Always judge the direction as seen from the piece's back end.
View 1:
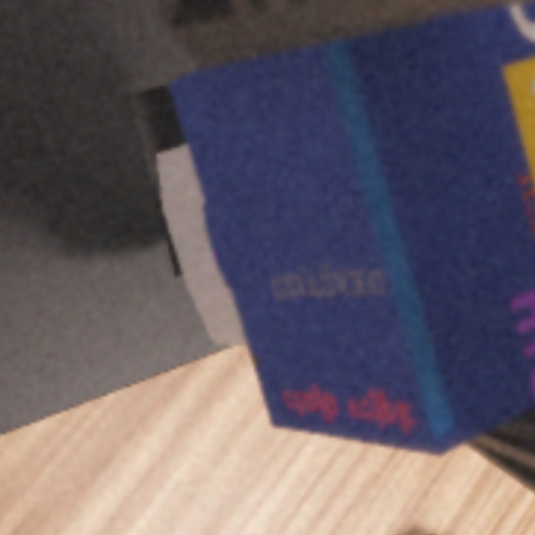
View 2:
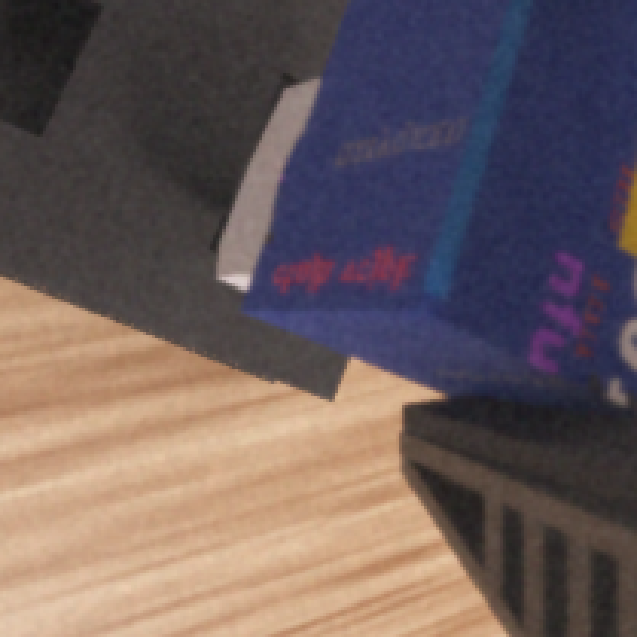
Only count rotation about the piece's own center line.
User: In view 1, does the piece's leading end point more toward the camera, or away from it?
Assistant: away
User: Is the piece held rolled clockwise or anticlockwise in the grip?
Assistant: clockwise
